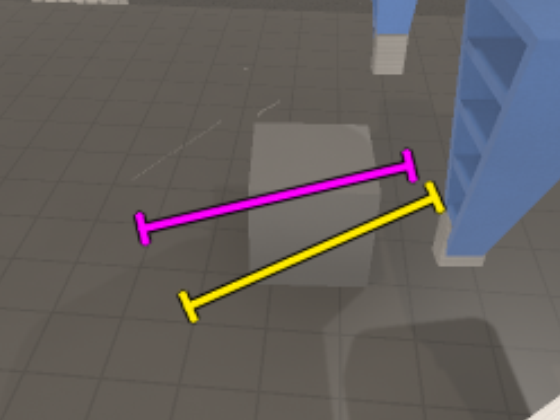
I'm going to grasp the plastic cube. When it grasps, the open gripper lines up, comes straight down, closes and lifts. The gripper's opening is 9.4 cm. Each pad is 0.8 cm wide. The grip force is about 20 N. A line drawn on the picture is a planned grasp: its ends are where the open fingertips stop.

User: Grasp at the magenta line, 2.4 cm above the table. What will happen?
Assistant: It's held firmly, and lifts cleanly.
